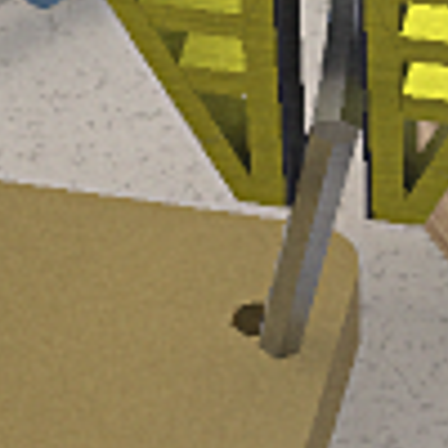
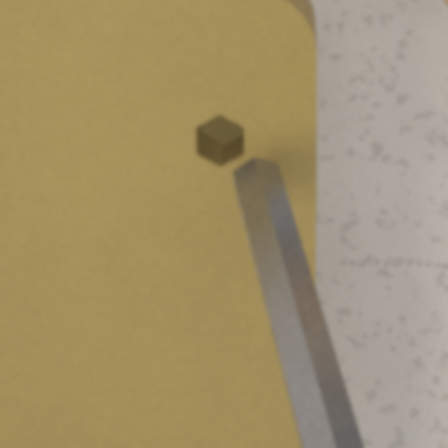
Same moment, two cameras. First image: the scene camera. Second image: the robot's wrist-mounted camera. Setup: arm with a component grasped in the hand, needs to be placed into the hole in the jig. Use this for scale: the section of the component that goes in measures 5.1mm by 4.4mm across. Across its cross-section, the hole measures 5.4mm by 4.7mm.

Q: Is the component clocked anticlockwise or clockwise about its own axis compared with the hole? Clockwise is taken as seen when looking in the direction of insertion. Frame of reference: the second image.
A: anticlockwise

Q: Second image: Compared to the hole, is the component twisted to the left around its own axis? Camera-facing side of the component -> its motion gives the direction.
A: yes

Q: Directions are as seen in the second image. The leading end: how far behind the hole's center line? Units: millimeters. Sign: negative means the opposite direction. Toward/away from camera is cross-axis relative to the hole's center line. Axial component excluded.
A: 2.6

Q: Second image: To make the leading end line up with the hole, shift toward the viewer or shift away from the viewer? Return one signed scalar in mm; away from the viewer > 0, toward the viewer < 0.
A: -2.6

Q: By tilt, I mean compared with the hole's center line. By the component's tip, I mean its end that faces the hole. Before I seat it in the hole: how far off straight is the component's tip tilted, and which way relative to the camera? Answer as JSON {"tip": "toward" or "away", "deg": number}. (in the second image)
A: {"tip": "toward", "deg": 16.5}

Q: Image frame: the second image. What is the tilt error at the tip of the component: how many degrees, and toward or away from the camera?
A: 16.5° toward the camera

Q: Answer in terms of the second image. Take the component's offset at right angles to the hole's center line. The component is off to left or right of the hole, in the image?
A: Right
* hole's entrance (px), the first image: (254, 319)
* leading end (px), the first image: (279, 339)
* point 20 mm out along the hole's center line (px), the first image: (246, 184)
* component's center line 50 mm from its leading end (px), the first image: (332, 134)
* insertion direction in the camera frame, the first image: [0.02, 0.64, 0.77]
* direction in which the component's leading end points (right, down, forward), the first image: [-0.12, 0.33, 0.93]
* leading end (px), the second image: (255, 175)
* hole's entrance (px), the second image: (220, 140)
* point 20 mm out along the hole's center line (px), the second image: (204, 227)
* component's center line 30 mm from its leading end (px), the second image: (325, 422)
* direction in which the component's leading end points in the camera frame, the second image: [-0.20, -0.51, 0.84]
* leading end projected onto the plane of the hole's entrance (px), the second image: (256, 171)
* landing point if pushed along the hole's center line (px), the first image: (279, 345)

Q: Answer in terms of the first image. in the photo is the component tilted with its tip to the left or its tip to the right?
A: left
